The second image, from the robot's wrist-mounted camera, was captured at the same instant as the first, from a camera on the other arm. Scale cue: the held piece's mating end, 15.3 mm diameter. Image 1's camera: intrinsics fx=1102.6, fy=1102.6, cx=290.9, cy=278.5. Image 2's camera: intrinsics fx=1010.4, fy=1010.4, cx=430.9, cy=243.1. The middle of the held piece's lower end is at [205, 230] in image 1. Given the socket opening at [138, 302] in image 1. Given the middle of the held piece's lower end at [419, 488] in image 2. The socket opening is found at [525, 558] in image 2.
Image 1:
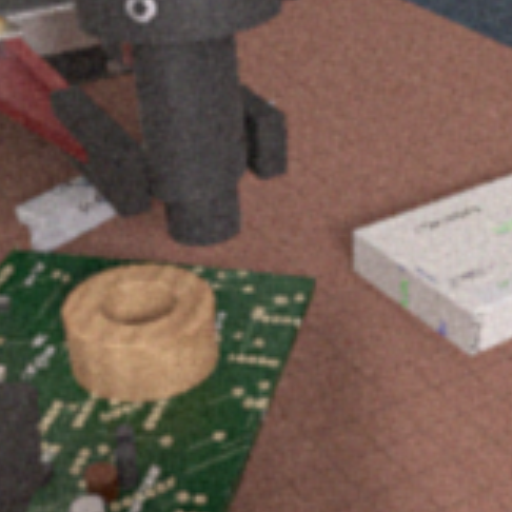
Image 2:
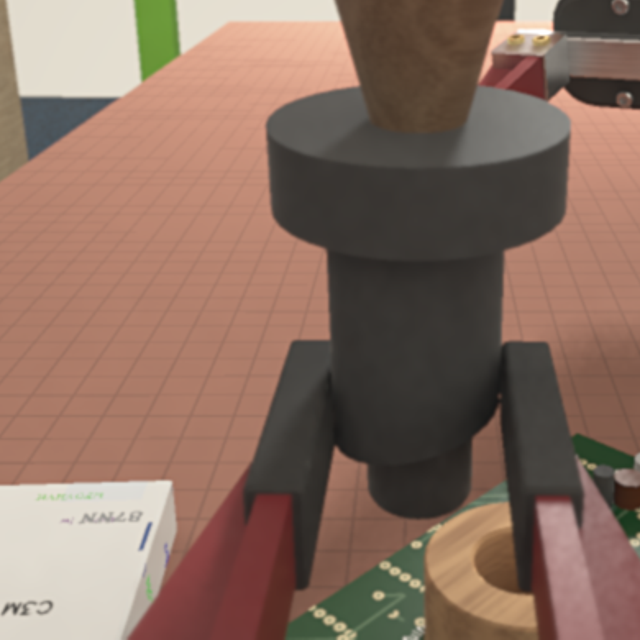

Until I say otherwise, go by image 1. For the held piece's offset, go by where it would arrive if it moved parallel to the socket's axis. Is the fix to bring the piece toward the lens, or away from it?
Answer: Toward the lens, 5.4 mm.

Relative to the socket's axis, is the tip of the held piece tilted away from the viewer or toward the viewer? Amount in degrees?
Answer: Toward, 3°

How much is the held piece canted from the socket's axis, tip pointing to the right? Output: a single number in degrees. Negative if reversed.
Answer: 1

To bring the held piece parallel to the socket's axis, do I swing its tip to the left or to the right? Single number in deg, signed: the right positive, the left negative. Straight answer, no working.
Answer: -1

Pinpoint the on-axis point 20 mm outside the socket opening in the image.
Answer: [127, 216]

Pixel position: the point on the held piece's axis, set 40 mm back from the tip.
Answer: [183, 37]

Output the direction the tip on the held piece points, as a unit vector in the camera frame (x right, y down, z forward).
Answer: [0.06, 0.87, 0.48]

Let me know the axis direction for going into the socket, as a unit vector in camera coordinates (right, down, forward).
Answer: [0.03, 0.85, 0.53]

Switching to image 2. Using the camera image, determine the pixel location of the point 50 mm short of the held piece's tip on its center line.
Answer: [418, 162]

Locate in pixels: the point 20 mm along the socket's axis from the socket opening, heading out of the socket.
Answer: [530, 442]

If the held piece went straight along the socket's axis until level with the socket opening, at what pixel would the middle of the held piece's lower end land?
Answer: [419, 557]

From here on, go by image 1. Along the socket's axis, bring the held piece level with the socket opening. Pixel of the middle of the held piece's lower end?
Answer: [209, 280]
